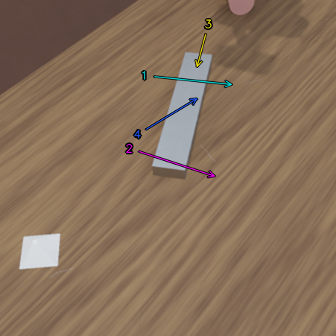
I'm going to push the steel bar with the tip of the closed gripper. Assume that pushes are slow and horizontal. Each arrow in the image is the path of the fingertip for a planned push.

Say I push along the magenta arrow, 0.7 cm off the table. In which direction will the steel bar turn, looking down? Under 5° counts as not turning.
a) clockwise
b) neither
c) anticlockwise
c

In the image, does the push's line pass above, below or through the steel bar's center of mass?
Below it

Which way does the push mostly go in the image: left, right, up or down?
right

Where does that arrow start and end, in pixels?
From [139, 151] to [214, 176]
